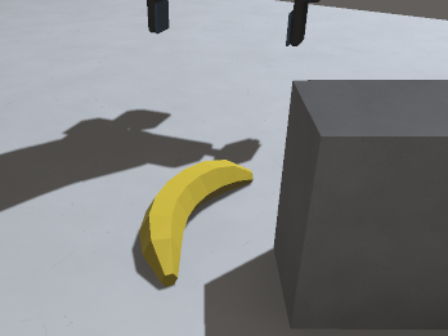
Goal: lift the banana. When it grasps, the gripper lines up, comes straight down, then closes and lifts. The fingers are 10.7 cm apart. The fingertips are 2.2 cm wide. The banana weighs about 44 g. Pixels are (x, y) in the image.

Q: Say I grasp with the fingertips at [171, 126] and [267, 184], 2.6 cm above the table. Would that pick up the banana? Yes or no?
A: No
